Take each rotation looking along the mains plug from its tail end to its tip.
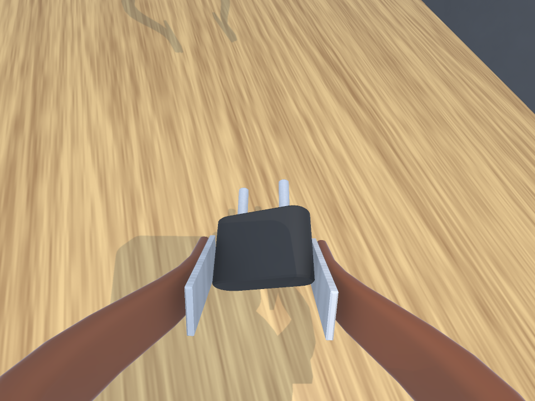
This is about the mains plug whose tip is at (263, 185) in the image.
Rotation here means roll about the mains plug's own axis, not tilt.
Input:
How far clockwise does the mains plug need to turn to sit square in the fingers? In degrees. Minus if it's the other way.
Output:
+22
